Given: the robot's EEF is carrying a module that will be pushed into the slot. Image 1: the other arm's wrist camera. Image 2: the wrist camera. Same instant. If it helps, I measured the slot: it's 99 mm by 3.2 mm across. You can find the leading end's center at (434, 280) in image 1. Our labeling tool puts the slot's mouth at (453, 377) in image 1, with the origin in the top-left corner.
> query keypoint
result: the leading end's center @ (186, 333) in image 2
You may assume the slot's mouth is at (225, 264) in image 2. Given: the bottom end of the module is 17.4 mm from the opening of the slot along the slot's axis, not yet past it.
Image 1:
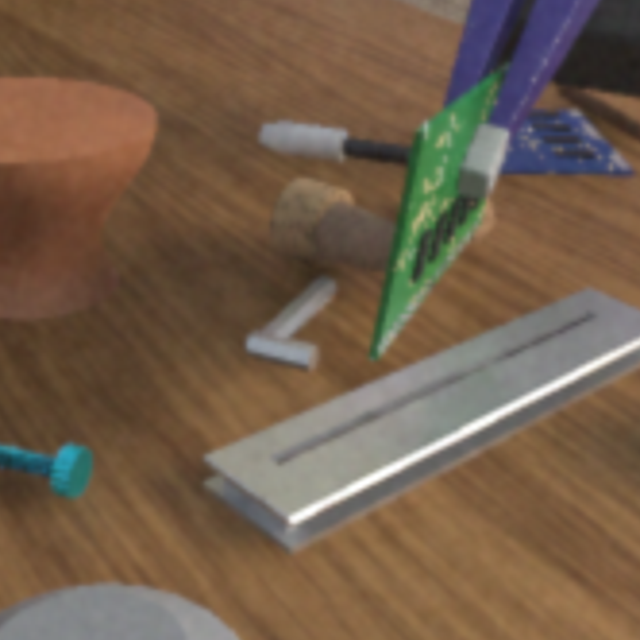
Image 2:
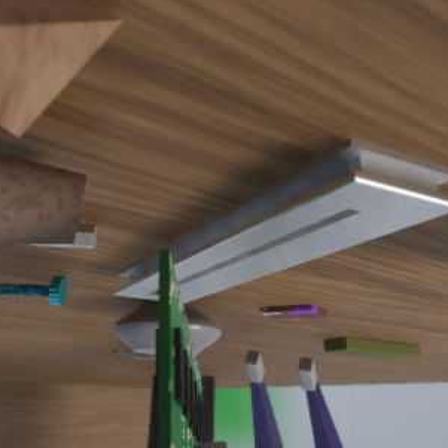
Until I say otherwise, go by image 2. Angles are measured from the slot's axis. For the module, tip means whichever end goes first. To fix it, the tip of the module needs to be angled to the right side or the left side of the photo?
It needs to be angled to the right side.
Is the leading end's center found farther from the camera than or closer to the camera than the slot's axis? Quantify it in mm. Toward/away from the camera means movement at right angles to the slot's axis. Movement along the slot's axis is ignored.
Closer, 8.6 mm
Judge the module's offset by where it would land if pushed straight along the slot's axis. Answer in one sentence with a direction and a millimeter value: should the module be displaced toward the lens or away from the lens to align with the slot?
It should be displaced 8.6 mm away from the lens.
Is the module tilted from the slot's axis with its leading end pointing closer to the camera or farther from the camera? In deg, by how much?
Farther, 7 degrees
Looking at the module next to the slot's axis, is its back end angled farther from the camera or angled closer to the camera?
Closer
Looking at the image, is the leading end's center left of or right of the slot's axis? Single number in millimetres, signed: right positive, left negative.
-8.4
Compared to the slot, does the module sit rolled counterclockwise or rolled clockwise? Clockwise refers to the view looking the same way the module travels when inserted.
Counterclockwise
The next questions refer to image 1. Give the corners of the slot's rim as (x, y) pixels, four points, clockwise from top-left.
(272, 455), (584, 312), (595, 317), (283, 463)
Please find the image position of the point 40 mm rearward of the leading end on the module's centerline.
(475, 97)
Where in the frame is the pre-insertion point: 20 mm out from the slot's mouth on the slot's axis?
(462, 293)
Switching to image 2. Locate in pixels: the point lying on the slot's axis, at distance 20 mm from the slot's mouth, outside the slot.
(222, 351)
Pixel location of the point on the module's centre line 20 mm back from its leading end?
(189, 439)
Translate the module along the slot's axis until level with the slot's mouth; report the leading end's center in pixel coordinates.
(191, 254)
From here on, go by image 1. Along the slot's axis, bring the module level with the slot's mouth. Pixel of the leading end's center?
(427, 351)
